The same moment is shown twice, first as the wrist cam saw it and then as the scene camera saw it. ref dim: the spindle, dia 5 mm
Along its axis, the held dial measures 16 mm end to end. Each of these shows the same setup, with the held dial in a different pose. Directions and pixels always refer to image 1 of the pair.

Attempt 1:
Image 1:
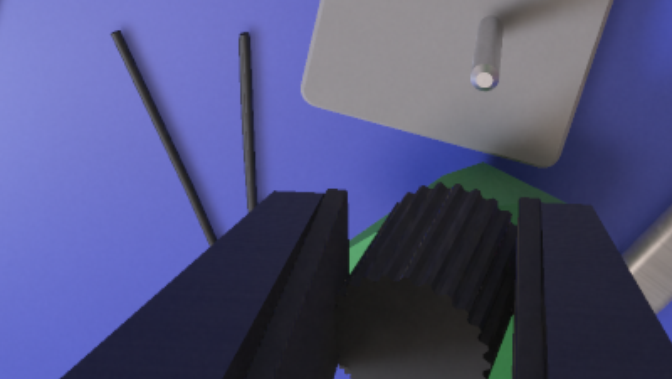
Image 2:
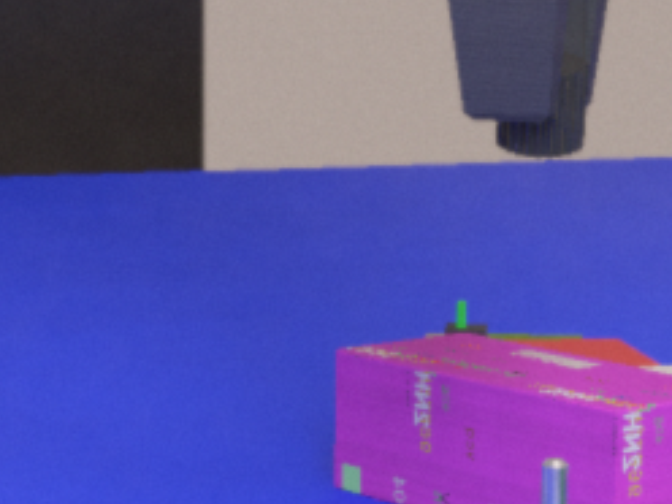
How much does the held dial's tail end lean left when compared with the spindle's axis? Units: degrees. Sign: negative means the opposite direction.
+13
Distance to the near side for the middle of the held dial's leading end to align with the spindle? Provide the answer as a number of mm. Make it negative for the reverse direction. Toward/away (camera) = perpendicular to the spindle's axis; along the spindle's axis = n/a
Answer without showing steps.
-4.2
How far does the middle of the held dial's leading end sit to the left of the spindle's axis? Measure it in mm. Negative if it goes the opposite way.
+0.7
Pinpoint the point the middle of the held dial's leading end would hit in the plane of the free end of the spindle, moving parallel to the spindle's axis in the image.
(483, 56)

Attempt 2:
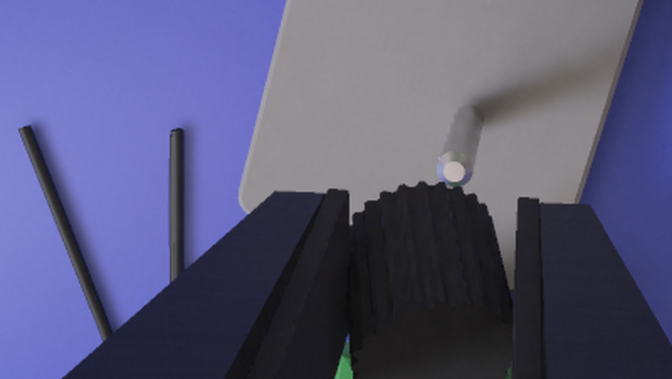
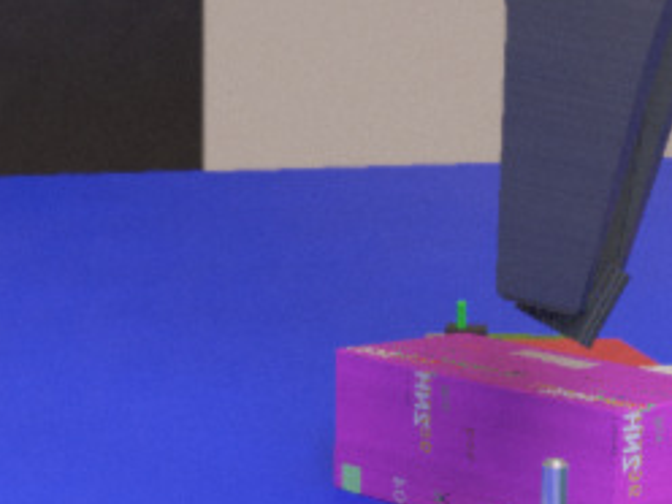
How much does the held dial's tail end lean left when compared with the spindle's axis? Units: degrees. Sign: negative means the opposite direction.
-19
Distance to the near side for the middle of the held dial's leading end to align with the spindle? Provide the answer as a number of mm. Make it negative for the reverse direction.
-0.3
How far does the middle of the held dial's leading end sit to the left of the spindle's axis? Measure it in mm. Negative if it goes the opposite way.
+1.8
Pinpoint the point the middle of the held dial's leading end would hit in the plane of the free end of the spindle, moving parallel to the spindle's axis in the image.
(441, 165)

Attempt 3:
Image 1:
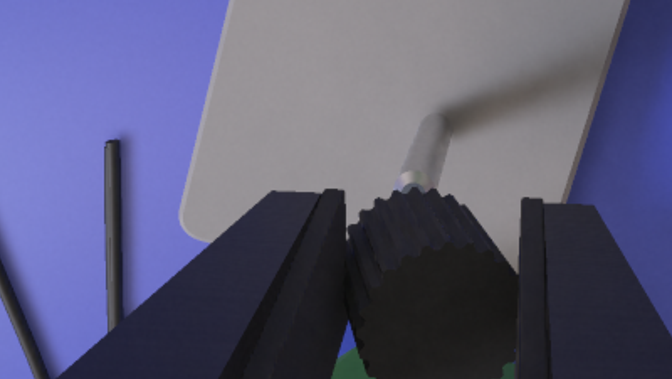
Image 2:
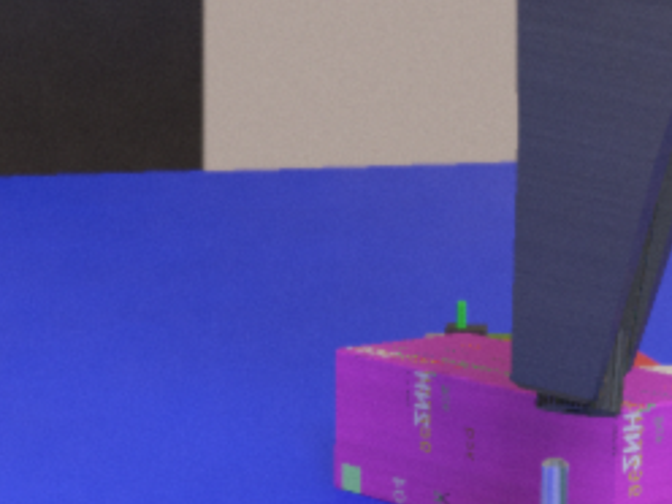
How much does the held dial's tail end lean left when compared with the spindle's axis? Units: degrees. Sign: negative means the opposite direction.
-17
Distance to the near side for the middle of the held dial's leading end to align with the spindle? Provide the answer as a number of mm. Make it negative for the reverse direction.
+3.5
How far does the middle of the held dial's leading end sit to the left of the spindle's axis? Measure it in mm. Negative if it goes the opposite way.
-2.0
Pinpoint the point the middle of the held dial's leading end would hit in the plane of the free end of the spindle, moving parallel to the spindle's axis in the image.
(421, 226)

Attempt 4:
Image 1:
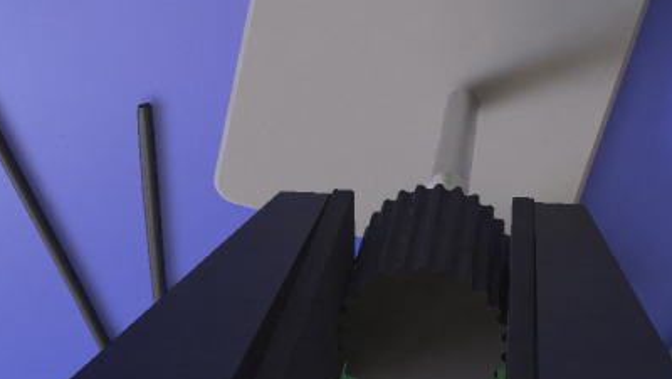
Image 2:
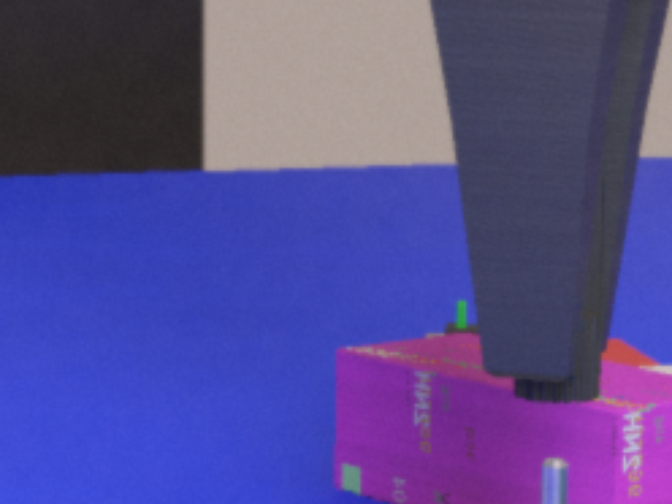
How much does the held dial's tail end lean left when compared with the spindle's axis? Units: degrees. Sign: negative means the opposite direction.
0
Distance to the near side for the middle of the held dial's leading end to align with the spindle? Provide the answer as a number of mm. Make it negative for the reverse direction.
0.0
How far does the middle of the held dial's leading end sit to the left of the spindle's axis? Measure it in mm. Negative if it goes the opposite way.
0.0
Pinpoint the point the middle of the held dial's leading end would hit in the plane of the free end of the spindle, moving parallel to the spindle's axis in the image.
(446, 195)

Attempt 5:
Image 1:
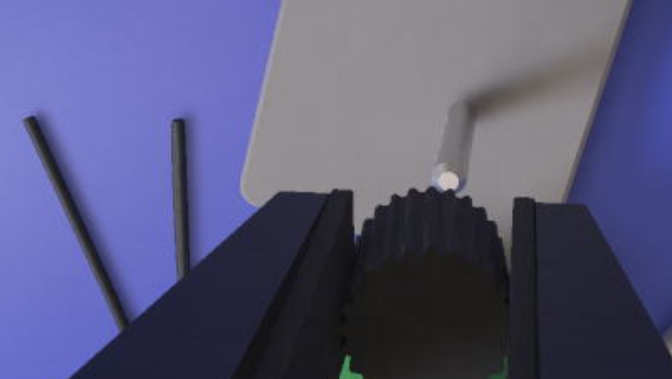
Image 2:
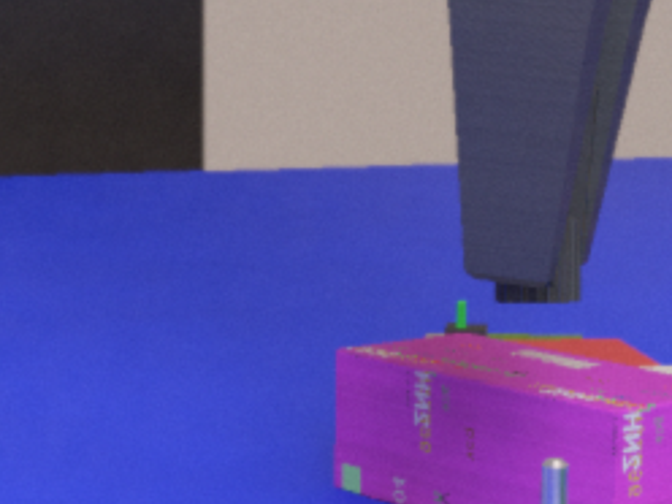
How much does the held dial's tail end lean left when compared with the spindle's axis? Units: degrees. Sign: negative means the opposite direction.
-5
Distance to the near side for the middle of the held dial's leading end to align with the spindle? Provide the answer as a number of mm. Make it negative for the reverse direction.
-4.1
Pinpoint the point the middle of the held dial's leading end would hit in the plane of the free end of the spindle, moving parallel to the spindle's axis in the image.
(450, 153)

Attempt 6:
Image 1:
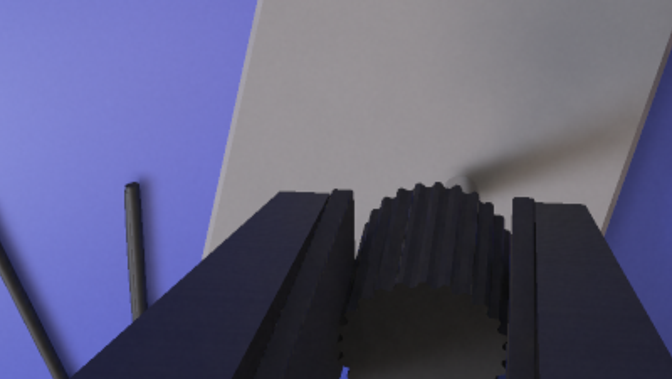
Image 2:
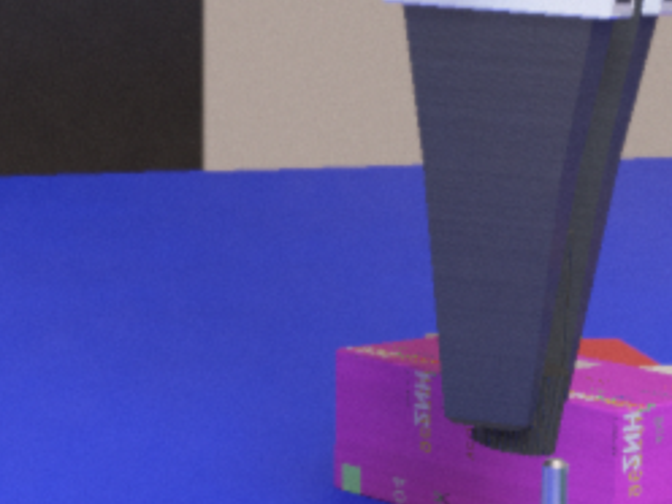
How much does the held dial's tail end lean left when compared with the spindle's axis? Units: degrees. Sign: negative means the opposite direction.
-3
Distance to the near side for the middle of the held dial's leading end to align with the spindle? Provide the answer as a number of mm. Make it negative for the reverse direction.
-8.2
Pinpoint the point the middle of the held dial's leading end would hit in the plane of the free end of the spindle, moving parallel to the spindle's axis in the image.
(439, 234)
